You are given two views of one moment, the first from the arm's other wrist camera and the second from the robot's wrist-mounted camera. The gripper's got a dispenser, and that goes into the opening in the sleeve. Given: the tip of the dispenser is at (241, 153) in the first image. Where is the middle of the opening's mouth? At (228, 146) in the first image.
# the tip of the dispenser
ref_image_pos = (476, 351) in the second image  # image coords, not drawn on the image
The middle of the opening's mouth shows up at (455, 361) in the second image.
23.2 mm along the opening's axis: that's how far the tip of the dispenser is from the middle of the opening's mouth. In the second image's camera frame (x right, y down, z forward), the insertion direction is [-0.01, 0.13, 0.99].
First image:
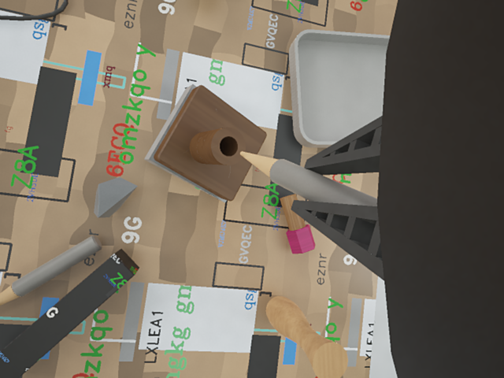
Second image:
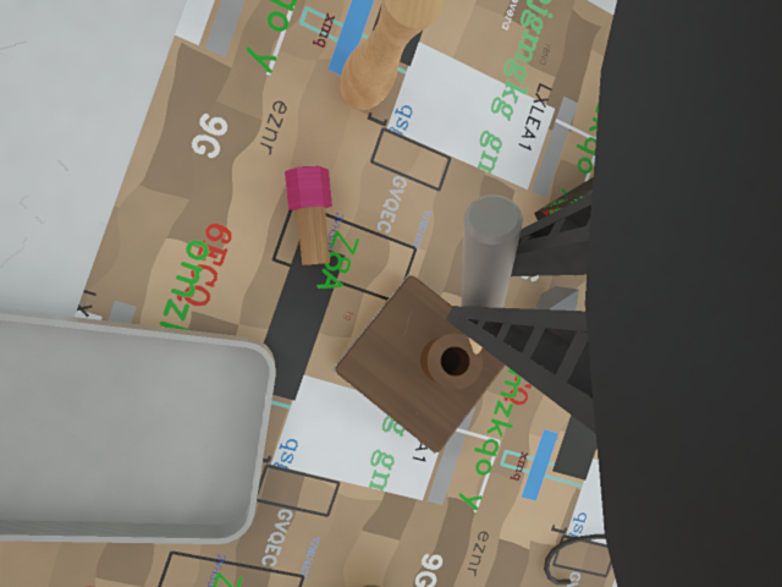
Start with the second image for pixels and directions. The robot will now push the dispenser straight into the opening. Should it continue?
No. Swing the dispenser's back end 7° right and 17° toward the bottom of the picture, pivoting on its leading end. Move the dispenser 3.9 mm left and 3.6 mm toward the bottom of the picture. Then slide it straight in.
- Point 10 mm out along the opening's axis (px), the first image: (236, 145)
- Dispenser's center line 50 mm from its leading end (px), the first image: (316, 188)
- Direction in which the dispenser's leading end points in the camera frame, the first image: [-0.59, -0.34, 0.73]
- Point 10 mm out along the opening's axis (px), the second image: (459, 361)
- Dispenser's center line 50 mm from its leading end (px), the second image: (484, 288)
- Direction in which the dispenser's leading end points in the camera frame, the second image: [0.12, 0.41, 0.90]
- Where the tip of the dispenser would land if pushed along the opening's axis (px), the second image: (465, 351)
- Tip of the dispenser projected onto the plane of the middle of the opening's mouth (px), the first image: (223, 153)
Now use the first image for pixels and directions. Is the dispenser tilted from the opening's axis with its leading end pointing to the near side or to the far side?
Near side
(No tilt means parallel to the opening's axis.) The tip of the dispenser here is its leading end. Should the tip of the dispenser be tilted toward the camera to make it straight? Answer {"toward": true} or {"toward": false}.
{"toward": false}
